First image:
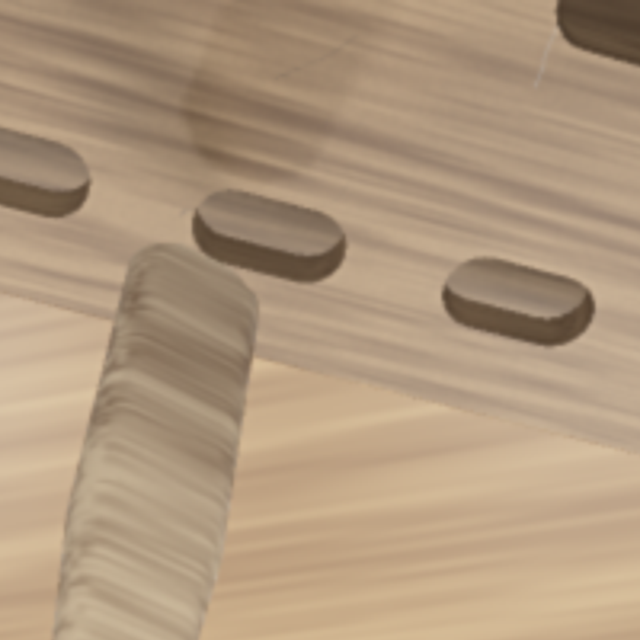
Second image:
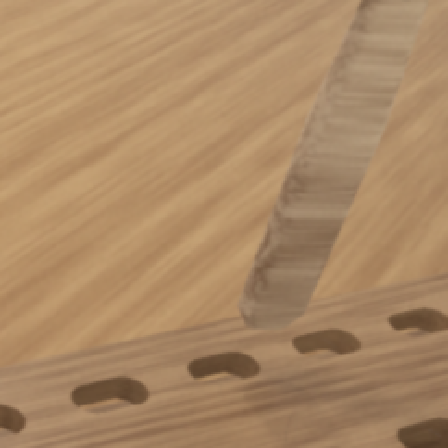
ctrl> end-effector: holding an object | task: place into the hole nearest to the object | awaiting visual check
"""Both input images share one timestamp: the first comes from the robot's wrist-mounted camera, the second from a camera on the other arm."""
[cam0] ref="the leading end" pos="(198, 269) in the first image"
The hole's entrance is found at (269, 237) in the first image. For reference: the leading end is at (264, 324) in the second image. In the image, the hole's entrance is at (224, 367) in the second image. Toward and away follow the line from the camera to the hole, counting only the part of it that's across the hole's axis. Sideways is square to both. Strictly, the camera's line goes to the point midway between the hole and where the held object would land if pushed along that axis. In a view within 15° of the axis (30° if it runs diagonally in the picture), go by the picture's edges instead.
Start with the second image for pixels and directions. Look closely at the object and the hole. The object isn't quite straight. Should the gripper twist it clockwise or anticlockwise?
anticlockwise
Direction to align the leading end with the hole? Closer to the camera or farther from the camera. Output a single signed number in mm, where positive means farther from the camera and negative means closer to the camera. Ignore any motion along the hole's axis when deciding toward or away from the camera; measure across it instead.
-6.0
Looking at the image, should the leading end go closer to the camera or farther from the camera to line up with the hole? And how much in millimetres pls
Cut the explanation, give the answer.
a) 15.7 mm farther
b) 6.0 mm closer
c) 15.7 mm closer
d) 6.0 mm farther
b
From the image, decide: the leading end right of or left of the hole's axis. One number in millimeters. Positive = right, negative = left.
4.5
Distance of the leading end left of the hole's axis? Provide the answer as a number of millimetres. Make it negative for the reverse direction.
-4.5
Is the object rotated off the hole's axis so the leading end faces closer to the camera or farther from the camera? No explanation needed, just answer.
closer
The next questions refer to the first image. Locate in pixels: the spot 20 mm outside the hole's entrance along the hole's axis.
(259, 333)
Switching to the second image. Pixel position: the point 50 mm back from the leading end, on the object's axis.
(358, 92)
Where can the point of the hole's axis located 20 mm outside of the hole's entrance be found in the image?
(254, 292)
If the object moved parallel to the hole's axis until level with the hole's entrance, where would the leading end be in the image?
(249, 360)
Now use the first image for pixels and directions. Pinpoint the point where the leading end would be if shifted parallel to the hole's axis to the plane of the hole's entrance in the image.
(205, 223)
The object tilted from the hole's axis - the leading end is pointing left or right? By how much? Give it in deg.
right, 1°
